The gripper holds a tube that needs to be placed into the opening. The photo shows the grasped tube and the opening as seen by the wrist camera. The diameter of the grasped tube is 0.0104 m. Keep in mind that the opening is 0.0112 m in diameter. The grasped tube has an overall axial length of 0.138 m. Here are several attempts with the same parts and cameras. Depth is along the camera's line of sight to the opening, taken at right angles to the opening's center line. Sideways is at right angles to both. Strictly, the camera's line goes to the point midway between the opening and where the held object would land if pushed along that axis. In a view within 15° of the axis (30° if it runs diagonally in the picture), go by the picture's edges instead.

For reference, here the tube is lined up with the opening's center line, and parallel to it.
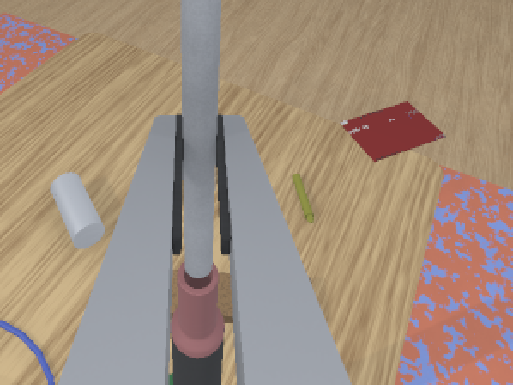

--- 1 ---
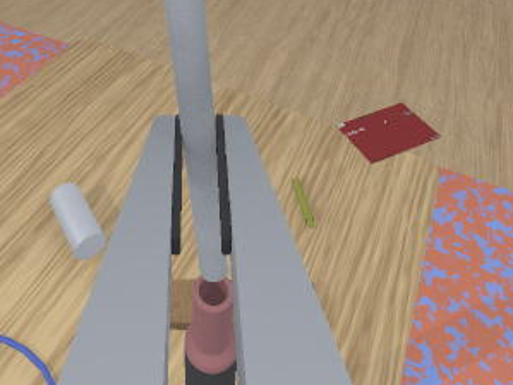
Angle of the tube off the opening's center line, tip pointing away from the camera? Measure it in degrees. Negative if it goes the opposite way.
-1
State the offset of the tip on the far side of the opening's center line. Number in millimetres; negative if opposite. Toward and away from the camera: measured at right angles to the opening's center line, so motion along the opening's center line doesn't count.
1.9
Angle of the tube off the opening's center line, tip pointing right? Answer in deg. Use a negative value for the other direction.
5
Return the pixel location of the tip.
(213, 268)

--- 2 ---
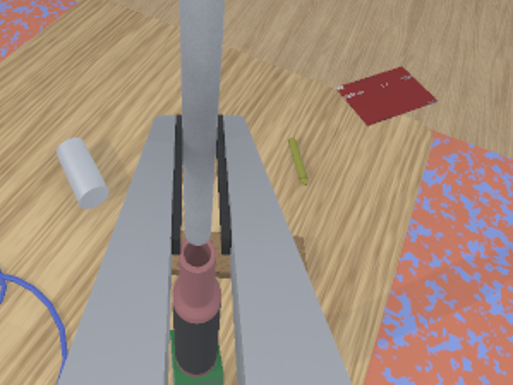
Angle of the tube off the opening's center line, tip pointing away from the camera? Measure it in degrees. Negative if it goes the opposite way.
6
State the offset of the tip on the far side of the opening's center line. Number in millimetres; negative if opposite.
1.6
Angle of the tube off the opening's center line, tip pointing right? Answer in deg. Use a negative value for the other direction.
0
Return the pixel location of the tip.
(197, 232)

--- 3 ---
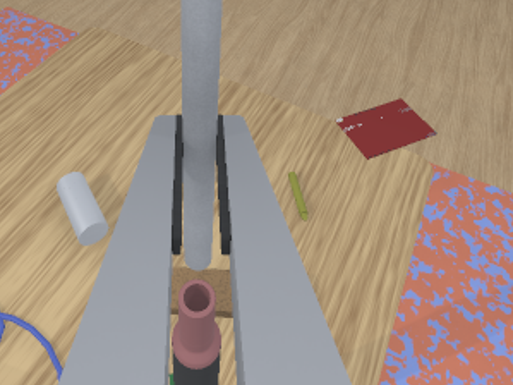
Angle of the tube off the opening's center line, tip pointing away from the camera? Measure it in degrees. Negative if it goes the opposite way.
0
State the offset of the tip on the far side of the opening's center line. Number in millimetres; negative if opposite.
0.2
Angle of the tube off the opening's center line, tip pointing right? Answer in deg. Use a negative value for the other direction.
0
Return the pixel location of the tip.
(197, 257)

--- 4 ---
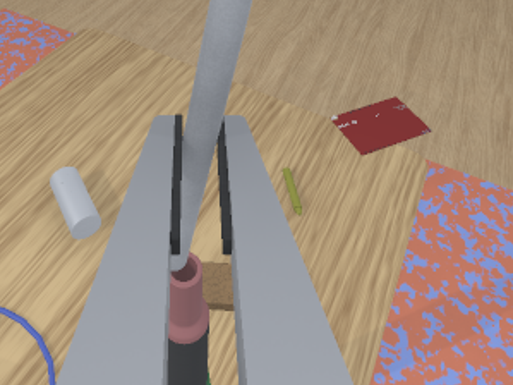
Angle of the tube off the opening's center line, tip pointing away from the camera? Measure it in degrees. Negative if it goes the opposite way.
1
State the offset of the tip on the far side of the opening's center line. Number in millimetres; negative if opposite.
-7.5
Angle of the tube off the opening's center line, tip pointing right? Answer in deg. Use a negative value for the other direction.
-8
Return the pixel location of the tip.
(173, 257)

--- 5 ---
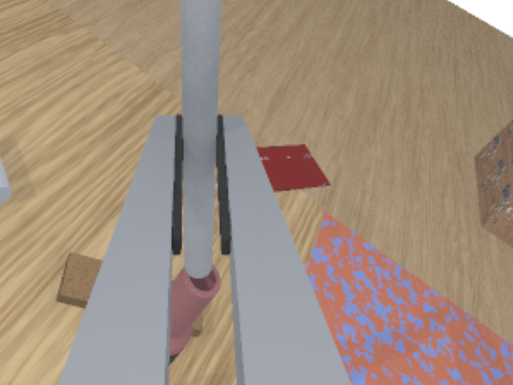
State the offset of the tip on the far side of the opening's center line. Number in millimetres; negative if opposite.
-2.8
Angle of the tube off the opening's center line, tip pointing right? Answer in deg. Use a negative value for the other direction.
19
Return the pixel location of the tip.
(198, 264)

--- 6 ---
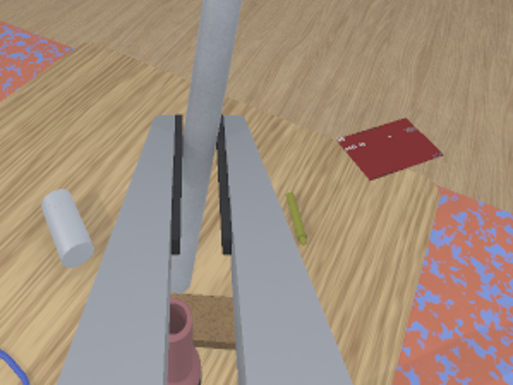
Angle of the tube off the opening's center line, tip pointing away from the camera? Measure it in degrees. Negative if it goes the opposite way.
-6
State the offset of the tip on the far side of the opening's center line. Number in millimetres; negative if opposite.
4.4
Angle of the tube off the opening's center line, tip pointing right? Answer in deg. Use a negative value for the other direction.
-7
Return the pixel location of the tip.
(176, 280)
